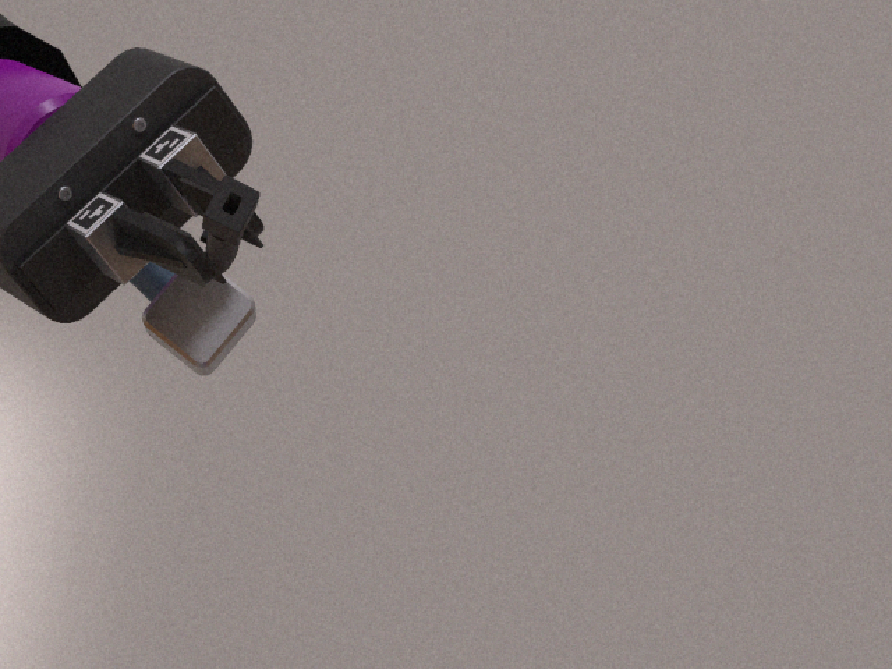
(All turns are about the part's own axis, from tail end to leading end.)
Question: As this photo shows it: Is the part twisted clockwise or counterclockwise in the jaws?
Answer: counterclockwise
